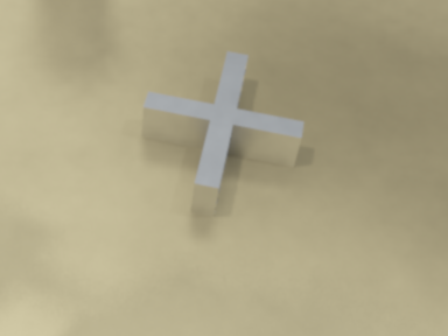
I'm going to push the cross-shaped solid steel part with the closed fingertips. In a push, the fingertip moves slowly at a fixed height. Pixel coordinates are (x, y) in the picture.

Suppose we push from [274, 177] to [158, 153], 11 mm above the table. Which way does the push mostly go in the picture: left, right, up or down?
left

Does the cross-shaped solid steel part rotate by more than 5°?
Yes.
